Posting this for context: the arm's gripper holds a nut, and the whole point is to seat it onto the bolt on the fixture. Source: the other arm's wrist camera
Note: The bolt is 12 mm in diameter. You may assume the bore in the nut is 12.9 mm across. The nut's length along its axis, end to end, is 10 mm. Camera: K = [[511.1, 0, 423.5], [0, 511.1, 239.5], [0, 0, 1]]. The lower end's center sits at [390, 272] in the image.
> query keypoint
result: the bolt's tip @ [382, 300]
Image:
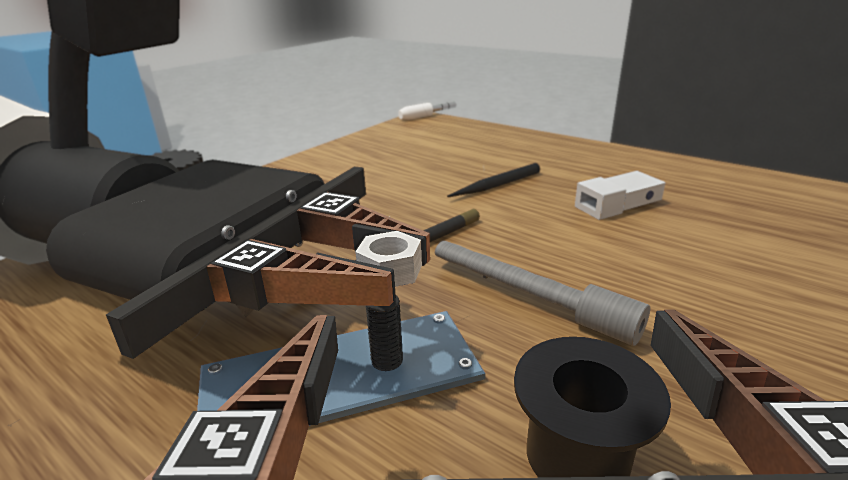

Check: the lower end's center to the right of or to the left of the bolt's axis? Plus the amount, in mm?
3.5 mm right
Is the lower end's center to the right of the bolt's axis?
yes
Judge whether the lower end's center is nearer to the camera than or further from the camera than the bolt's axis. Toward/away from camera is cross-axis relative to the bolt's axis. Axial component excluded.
further
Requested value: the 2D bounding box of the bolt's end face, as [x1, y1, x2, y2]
[365, 290, 399, 310]
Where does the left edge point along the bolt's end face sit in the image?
[365, 301]
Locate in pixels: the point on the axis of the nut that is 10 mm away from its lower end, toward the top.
[388, 246]
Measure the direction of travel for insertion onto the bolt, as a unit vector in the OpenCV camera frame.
[0.03, 0.88, 0.48]
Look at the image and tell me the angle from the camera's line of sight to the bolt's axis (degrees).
54.8
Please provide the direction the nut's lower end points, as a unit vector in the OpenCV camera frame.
[0.03, 0.89, 0.46]
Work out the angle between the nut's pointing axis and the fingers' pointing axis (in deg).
90.0
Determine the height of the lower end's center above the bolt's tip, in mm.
9.2
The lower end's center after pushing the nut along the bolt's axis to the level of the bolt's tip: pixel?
[392, 294]
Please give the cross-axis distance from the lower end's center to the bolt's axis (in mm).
4.5
